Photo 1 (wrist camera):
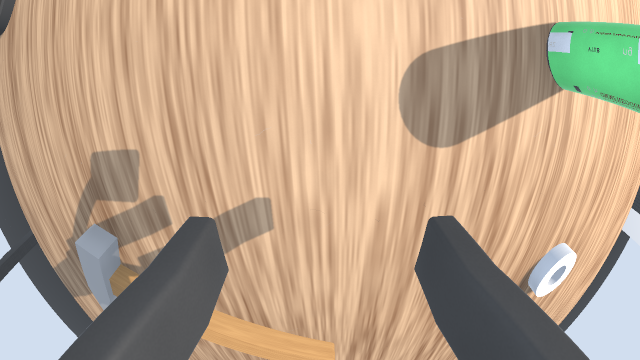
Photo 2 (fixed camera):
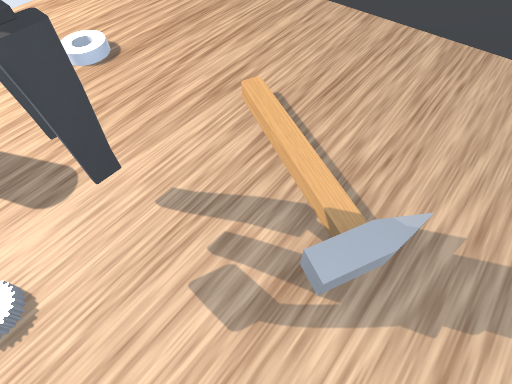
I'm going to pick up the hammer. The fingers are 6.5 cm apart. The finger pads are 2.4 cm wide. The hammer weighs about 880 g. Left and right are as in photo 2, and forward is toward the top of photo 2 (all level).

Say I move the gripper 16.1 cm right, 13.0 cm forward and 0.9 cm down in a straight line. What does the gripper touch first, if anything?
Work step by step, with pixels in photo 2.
Path of the gripper's tip: (82, 150) to (266, 68)
Height above the table: 7.8 cm to 6.8 cm
Nothing is in the way.
Answer: Nothing
